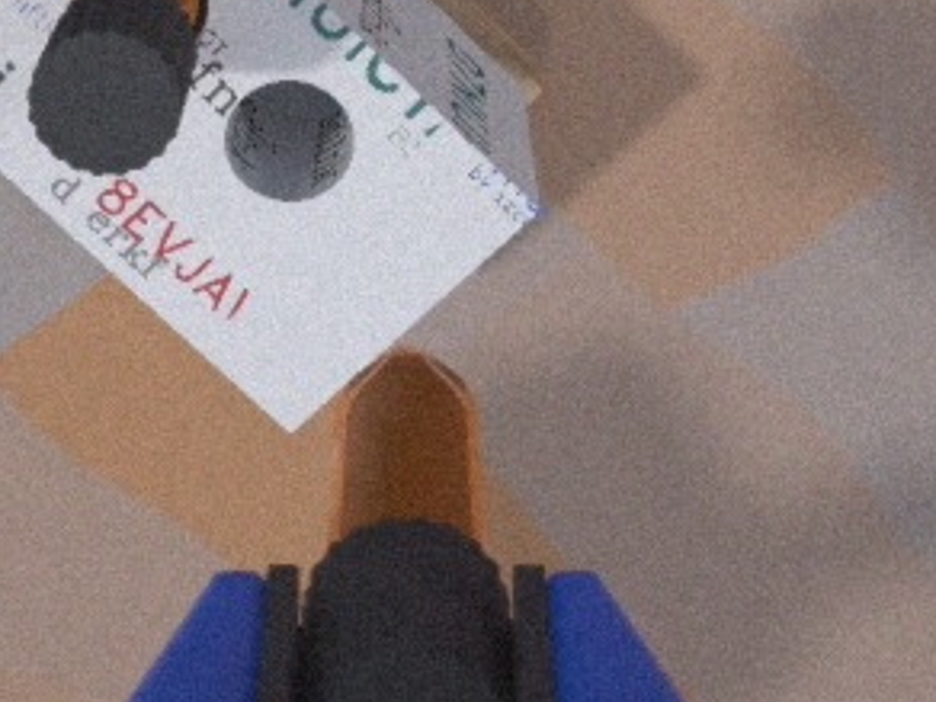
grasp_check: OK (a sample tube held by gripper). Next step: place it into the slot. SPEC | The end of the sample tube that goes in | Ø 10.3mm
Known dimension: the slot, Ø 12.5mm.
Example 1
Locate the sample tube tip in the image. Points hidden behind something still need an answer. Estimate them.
(406, 356)

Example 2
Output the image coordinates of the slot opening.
(289, 141)

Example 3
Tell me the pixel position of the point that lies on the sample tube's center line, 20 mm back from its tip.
(406, 501)

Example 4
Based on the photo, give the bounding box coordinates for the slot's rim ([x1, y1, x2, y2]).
[224, 80, 354, 201]

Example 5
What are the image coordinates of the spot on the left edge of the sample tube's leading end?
(390, 355)

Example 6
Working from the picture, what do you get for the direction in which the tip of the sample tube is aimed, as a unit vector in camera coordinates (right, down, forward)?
[0.00, -0.24, 0.97]

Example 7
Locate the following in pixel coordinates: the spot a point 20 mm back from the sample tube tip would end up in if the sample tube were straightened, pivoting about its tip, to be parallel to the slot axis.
(406, 501)

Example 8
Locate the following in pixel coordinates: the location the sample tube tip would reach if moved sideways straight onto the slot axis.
(259, 349)

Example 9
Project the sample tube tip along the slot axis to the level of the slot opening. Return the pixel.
(407, 147)

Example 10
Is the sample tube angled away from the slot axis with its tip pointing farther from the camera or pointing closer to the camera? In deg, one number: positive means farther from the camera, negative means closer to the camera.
0.0

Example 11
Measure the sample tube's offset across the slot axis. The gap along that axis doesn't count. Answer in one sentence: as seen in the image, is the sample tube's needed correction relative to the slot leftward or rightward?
Its needed correction is leftward.
